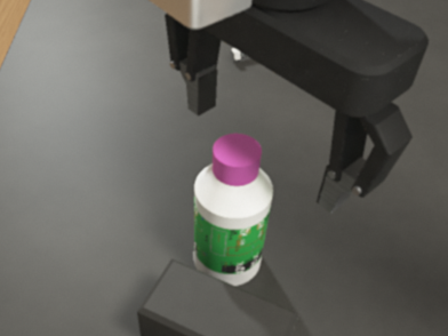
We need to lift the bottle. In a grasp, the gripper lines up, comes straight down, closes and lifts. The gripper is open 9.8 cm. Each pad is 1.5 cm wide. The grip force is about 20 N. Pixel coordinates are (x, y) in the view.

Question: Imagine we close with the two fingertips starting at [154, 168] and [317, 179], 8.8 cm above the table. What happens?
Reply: It's held firmly, and lifts cleanly.
